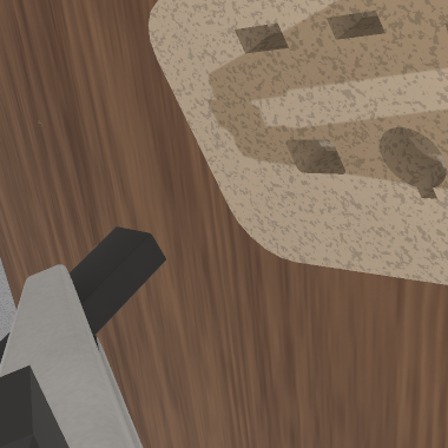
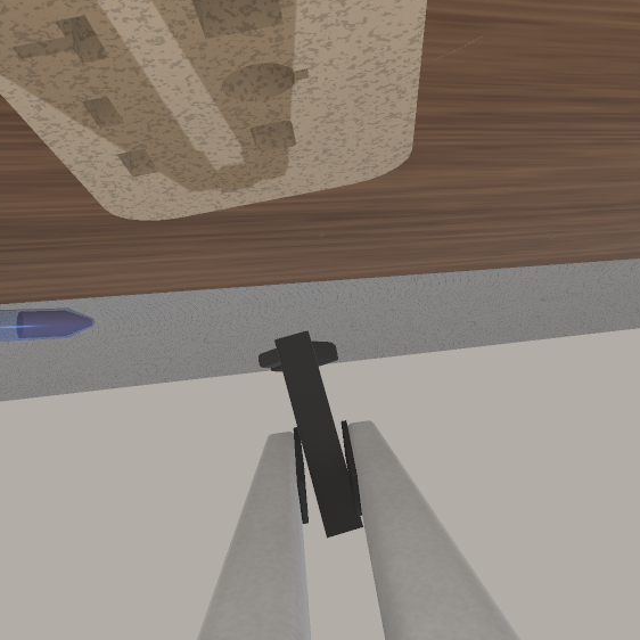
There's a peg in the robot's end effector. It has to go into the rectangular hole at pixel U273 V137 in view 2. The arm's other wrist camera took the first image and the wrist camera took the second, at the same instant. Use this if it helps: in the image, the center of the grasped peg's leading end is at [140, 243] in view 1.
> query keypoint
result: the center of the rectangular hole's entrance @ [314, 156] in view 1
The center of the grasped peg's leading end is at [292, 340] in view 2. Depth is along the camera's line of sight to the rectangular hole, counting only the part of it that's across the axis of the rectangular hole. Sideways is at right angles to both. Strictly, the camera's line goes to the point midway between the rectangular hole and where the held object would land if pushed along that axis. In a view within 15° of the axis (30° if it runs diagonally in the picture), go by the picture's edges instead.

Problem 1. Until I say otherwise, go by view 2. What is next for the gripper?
Tilt the peg's back end 5° to the left, pivoting on its tip. Roll it 3° anticlockwise, as seen from its back end. Shift the peg 3 mm to the right and 11 mm toward the viewer. Then guide it straight in.
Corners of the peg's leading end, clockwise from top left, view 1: [114, 226], [151, 233], [167, 260], [130, 252]
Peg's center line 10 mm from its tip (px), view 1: [101, 282]
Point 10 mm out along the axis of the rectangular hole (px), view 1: [280, 187]
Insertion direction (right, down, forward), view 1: [0.73, -0.49, 0.48]
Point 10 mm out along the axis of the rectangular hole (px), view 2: [283, 189]
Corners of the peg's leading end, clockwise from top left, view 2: [274, 339], [308, 330], [309, 341], [277, 350]
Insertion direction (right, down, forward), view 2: [-0.18, -0.93, 0.33]
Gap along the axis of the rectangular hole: 33 mm
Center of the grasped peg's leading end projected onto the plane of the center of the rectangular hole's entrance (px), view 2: [261, 164]
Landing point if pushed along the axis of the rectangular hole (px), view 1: [262, 139]

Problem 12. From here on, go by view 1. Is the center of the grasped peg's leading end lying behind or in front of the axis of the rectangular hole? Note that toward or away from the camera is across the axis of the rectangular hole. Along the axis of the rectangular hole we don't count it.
Behind

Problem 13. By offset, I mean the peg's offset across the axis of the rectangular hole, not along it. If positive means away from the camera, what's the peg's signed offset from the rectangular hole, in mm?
+8 mm
